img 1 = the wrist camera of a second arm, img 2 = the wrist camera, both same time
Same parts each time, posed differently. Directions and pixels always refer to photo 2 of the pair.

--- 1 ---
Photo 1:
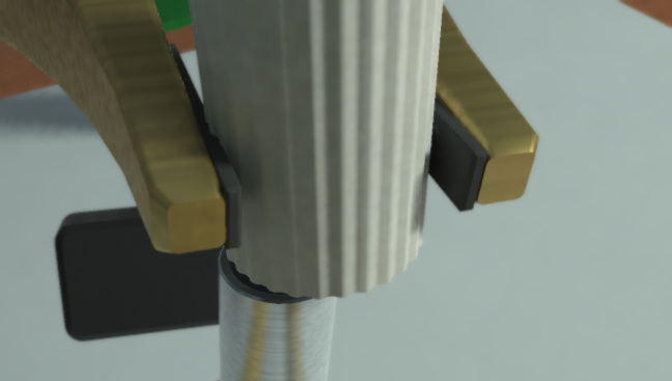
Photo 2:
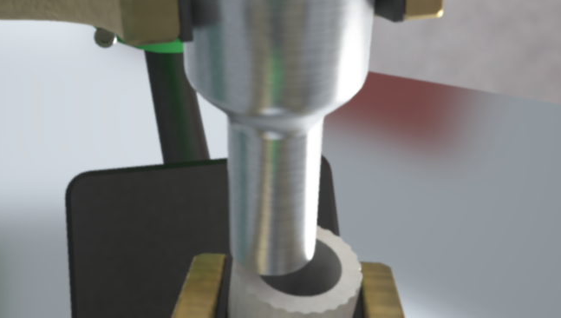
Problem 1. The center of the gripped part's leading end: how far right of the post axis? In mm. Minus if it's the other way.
3
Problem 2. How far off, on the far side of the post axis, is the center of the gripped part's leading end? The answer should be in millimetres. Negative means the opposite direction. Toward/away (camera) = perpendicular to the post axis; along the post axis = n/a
1
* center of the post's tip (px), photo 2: (272, 246)
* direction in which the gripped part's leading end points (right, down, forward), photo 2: [0.11, -0.86, -0.49]

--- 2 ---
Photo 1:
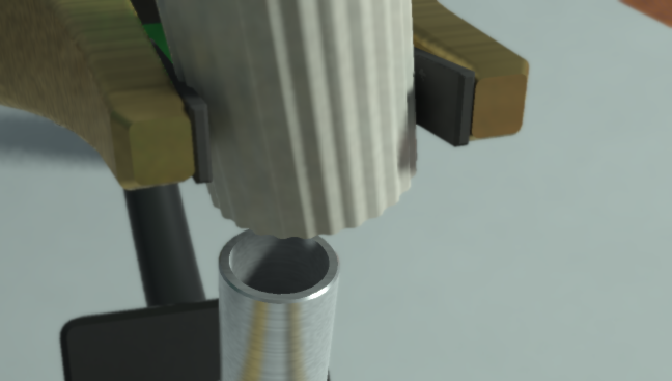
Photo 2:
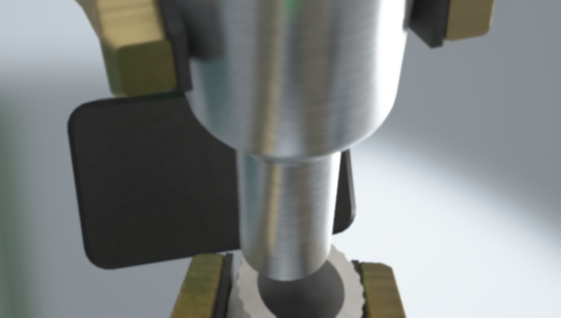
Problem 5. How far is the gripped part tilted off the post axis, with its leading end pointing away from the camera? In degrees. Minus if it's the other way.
0
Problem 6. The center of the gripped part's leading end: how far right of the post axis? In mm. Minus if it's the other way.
2
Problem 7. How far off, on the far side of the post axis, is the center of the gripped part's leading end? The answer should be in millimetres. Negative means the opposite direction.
0
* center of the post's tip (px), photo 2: (285, 242)
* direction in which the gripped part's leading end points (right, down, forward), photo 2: [0.20, -0.71, -0.67]
